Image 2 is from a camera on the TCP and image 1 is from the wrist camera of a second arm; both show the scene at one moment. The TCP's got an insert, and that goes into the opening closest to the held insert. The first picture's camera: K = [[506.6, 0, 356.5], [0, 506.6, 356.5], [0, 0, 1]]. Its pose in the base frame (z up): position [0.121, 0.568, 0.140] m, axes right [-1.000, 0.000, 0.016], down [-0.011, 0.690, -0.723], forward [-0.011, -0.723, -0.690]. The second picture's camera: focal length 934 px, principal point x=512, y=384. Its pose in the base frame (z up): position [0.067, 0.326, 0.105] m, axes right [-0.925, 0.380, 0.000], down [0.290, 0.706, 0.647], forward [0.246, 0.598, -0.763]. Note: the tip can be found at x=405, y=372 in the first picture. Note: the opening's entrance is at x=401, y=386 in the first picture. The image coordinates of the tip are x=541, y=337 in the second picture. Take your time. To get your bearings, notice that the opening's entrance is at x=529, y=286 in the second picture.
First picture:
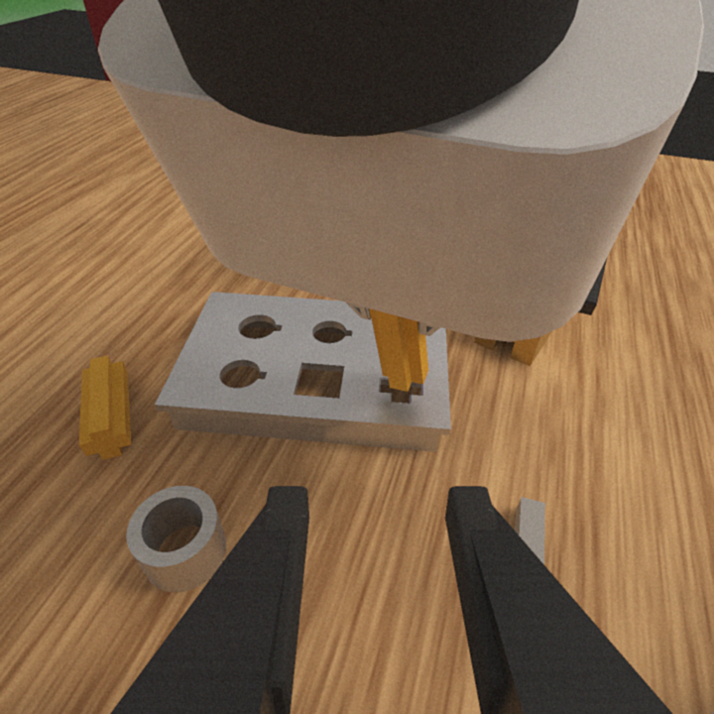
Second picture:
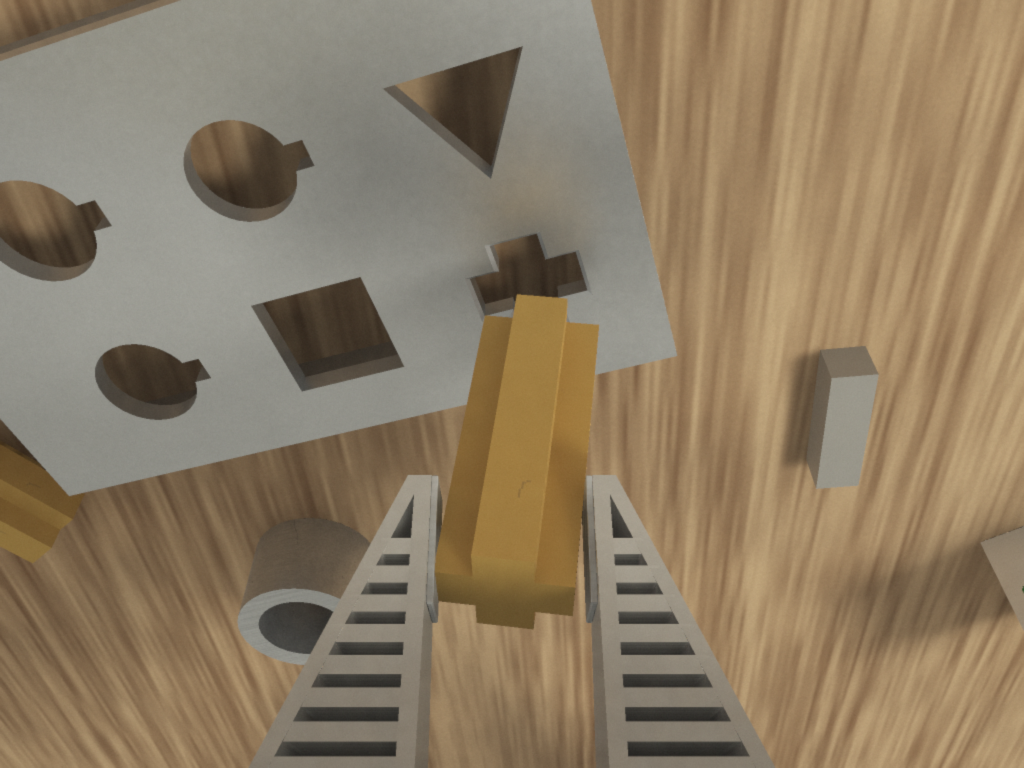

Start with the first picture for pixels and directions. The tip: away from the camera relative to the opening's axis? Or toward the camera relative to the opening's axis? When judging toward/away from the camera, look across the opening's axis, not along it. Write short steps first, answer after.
The first picture: tip at x=405, y=372, opening at x=401, y=386
The second picture: tip at x=541, y=337, opening at x=529, y=286
Let g be the gap along the axis, d the offset away from the first picture's camera, and s the offset to the right in the first picture
s ≈ 1.3 mm
In the first picture it looks 6.0 mm out along the axis: 0.69 g + 0.73 d = 6.0
In the second picture it looks 8.2 mm out along the axis: 0.56 g - 0.81 d - 0.17 s = 8.2
Solving: g = 11.4 mm, d = -2.5 mm
So: toward
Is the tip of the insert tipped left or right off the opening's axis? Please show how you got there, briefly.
Tip at x=405, y=372
30 mm back along its center line: x=398, y=325
If it were straight, that would be at x=411, y=319
The difference has a component of 12.3 px left
At about 2.57 px/mm, that's 12.3 / 2.57 = 4.8 mm
Its rear end leans asin(4.8 / 30) = 9° that way, so its tip points right
So: right
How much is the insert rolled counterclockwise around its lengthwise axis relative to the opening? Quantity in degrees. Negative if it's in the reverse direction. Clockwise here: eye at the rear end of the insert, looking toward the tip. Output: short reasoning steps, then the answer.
Across its tip, its midline runs from x=385, y=368 to x=426, y=377
Matched to the opening, that would run from x=384, y=373 to x=427, y=372
So it's rolled about 17° clockwise
So: -17
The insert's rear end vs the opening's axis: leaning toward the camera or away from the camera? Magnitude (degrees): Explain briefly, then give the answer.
Tip at x=405, y=372
30 mm back along its center line: x=398, y=325
If it were straight, that would be at x=411, y=319
The difference has a component of 6.1 px toward the camera
At about 1.63 px/mm, that's 6.1 / 1.63 = 3.7 mm
Its rear end leans asin(3.7 / 30) = 7° that way, so its tip points away from the camera
So: toward, 7 degrees
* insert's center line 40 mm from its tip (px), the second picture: x=510, y=549
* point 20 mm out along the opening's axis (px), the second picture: x=530, y=360
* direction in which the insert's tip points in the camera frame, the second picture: [0.13, -0.76, 0.64]
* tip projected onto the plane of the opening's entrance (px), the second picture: x=539, y=297
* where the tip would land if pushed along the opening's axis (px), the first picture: x=403, y=390
